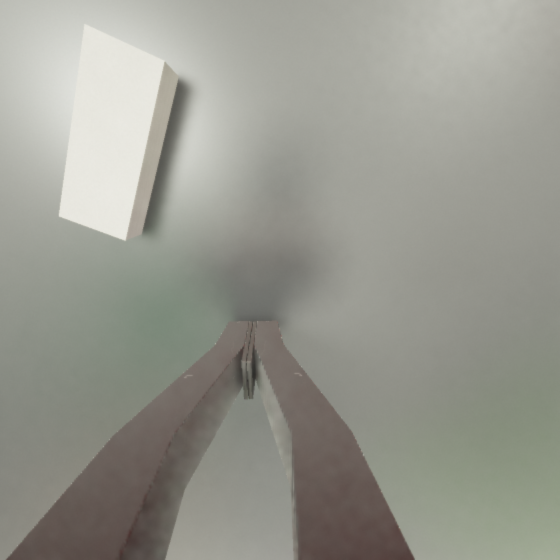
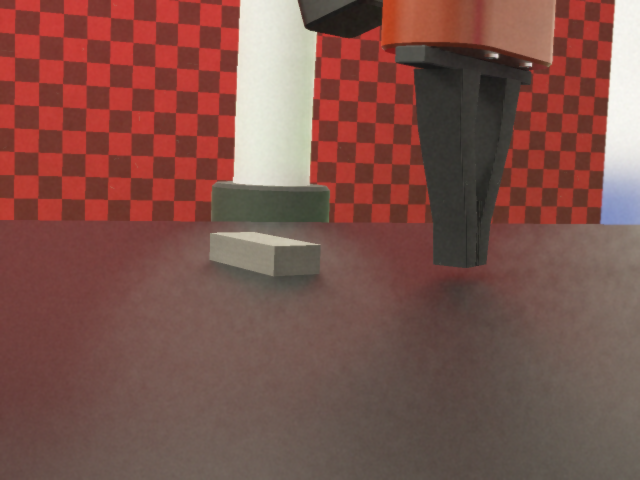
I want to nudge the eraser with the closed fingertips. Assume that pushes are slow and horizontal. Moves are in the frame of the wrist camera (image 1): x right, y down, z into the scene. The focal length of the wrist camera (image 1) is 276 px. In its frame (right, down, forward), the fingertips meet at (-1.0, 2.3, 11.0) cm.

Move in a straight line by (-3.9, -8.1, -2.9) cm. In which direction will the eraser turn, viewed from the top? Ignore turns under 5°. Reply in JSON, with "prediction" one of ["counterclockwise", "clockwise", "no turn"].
{"prediction": "counterclockwise"}
